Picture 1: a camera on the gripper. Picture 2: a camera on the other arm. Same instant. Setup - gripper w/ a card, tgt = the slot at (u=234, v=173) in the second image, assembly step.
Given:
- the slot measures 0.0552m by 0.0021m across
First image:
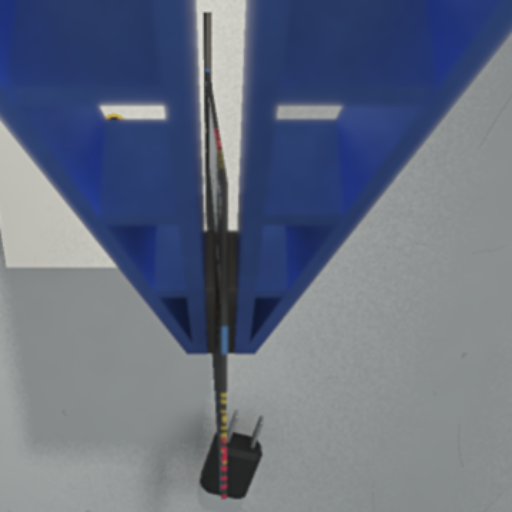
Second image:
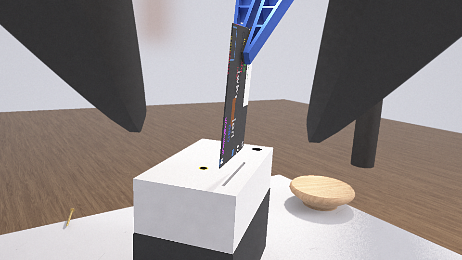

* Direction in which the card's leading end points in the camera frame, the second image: [-0.09, 0.97, 0.22]
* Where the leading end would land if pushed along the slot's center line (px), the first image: (208,164)
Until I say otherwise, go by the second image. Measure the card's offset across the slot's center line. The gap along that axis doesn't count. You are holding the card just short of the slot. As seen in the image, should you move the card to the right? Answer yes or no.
Yes
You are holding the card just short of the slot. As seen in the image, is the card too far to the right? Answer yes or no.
No
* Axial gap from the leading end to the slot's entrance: 14.6 mm
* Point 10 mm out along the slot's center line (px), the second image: (235,159)
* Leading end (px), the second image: (232,157)
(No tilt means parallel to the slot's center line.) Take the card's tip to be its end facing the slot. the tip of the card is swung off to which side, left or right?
left
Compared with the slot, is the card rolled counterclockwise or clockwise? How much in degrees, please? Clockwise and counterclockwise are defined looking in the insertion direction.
0 degrees
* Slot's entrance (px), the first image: (208,128)
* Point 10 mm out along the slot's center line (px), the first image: (207,138)
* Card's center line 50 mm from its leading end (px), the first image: (215,262)
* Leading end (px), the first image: (208,181)
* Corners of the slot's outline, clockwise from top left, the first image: (203,13), (211,13), (212,227), (205,227)
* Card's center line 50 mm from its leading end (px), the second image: (239,84)
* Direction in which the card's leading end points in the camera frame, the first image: [-0.04, -0.50, 0.86]
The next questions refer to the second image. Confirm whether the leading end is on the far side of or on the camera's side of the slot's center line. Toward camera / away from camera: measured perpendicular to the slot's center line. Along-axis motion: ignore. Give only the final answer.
Camera's side
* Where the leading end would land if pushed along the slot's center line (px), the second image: (231,177)
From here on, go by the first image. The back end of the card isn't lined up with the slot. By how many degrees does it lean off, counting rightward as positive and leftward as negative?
+2°
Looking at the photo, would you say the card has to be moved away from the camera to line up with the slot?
No
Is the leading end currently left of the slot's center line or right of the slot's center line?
Right
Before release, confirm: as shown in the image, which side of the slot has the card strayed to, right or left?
Right
